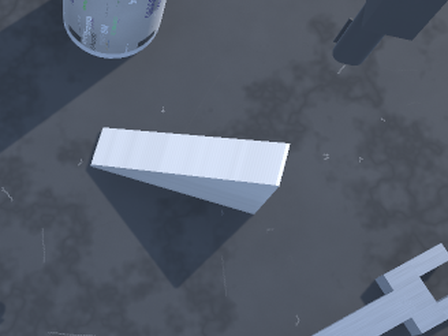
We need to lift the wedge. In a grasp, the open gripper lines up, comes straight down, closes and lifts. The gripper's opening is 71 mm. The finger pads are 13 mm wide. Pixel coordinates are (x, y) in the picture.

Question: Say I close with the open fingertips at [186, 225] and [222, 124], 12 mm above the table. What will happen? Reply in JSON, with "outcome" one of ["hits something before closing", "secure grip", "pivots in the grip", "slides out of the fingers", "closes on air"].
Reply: {"outcome": "secure grip"}
